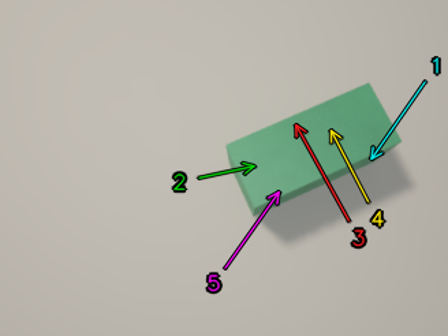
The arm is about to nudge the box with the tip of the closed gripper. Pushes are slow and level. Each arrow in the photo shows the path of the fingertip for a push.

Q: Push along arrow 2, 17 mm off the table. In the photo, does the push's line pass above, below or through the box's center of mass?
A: Through it

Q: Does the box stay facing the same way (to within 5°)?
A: Yes
